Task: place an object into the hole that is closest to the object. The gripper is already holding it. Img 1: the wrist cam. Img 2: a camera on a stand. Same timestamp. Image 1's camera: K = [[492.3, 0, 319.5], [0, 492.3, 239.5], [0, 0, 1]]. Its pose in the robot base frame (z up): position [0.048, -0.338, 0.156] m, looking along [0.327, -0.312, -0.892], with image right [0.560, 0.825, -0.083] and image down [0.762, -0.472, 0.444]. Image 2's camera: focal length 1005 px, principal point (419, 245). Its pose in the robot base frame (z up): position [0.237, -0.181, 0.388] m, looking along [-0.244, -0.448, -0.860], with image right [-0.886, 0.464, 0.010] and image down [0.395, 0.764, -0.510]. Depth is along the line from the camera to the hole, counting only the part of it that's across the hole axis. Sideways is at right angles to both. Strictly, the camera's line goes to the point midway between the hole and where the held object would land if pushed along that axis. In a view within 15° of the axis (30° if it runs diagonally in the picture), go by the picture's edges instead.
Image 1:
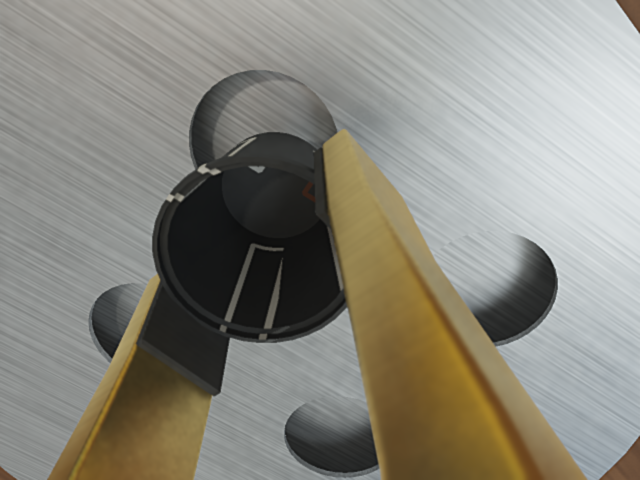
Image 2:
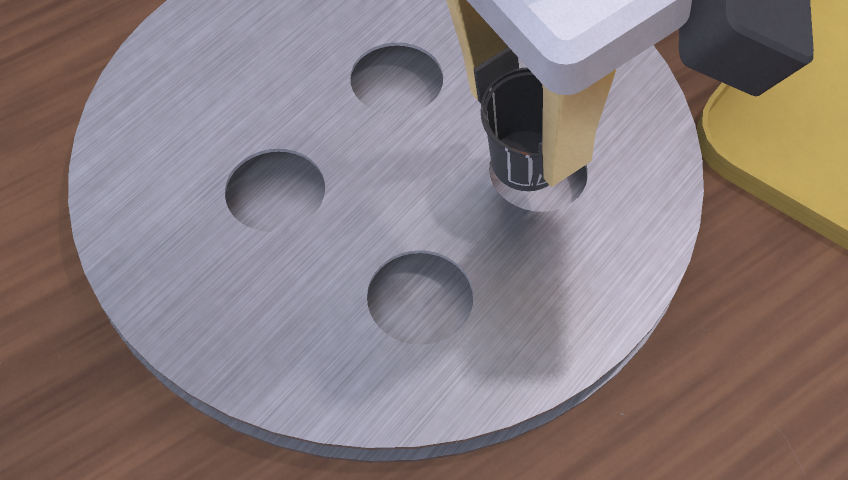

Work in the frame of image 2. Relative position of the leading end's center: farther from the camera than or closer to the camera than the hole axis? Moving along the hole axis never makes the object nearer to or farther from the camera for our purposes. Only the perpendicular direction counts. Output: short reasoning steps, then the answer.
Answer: Image 2: leading end at (526, 160), hole at (538, 170)
Image 1: leading end at (276, 188), hole at (263, 149)
Let g be the gap along the axis, d the offset away from image 2's camera, and s the offset to the right in image 2
s ≈ -5.8 mm
In image 2 it looks 3.2 mm out along the axis: 0.58 g + 0.81 d + 0.01 s = 3.2
In image 1 it looks 8.5 mm across the axis (right is positive): -0.87 d - 0.49 s = 8.5
Solving: g = 14.7 mm, d = -6.5 mm
So: Closer

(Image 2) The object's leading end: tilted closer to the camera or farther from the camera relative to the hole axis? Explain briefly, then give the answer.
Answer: Leading end at (526, 160)
30 mm back along its center line: (532, 121)
If it were straight, that would be at (534, 117)
The difference has a component of 4.2 px closer to the camera
At about 1.94 px/mm, that's 4.2 / 1.94 = 2.2 mm
Its back end leans asin(2.2 / 30) = 4° that way, so its leading end points farther from the camera
So: Farther

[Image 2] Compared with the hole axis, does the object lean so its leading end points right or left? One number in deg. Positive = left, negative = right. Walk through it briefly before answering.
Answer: Leading end at (526, 160)
30 mm back along its center line: (532, 121)
If it were straight, that would be at (534, 117)
The difference has a component of 1.1 px left
At about 2.46 px/mm, that's 1.1 / 2.46 = 0.4 mm
Its back end leans asin(0.4 / 30) = 1° that way, so its leading end points right
So: -1
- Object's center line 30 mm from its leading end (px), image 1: (263, 240)
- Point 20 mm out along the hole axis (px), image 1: (249, 171)
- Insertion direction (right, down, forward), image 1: [0.08, -0.44, 0.89]
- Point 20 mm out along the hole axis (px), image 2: (543, 143)
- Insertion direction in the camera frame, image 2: [-0.01, 0.51, 0.86]
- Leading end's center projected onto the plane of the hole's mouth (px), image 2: (523, 179)
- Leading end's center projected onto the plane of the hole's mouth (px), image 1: (284, 171)
